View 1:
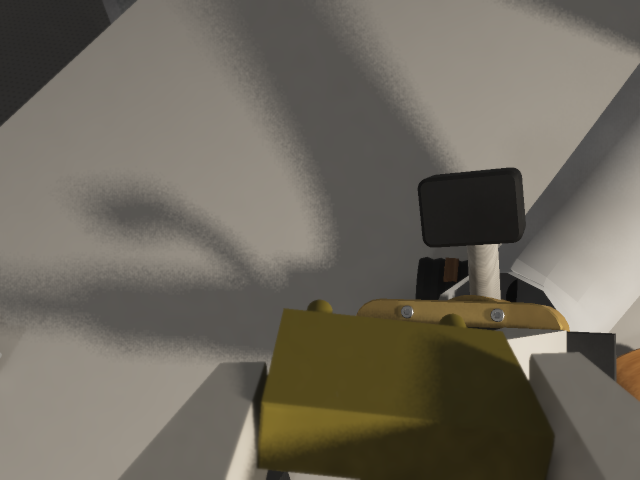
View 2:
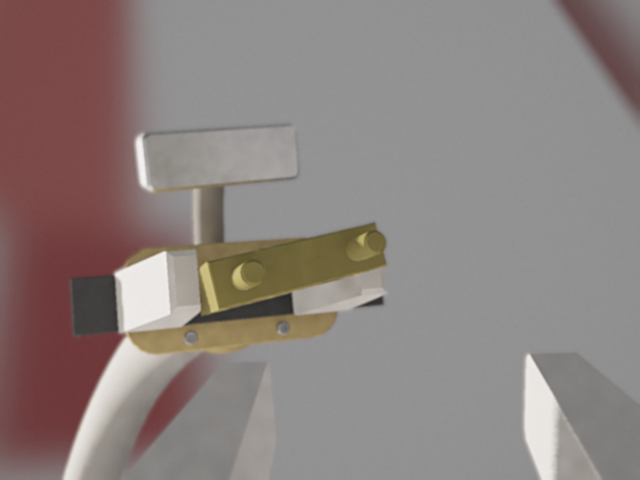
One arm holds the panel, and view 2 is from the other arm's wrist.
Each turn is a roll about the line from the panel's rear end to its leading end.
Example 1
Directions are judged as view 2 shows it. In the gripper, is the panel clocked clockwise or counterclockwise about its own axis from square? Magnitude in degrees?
9.2° counterclockwise

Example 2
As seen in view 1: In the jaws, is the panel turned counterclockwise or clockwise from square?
clockwise

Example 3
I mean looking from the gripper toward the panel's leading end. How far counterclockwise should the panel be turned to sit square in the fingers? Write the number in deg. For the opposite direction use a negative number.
+9.2

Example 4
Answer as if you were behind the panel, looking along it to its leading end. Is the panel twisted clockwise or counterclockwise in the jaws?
clockwise

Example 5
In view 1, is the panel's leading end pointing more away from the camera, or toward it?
away
